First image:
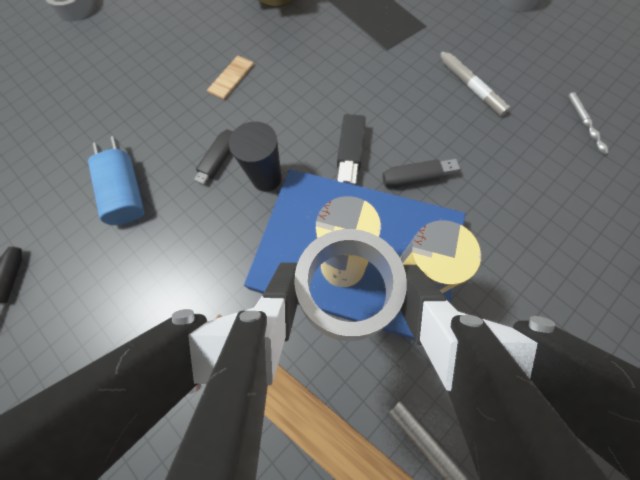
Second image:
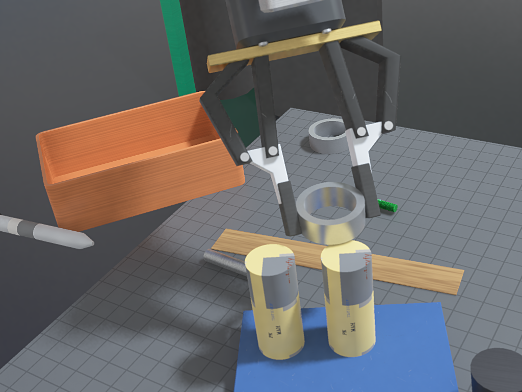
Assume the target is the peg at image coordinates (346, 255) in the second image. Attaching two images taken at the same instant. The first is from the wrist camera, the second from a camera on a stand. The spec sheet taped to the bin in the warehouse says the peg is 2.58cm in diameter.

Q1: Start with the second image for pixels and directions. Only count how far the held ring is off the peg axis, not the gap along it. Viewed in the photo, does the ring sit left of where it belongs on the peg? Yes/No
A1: Yes
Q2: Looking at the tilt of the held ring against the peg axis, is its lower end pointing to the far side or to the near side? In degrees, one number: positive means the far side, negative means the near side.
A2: 4
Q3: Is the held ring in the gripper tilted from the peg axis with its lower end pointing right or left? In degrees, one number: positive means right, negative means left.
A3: -1
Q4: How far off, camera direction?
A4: 26.0 mm too far from the camera.
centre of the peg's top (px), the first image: (348, 224)
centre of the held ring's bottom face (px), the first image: (347, 289)
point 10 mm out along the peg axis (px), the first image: (349, 214)
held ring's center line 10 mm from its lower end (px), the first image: (349, 281)
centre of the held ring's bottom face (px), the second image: (331, 222)
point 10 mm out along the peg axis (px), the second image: (345, 240)
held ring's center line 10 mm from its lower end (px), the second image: (330, 208)
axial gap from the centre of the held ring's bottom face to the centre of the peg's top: 2.5 mm
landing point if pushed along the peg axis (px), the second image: (331, 226)
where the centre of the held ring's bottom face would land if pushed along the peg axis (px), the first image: (347, 291)
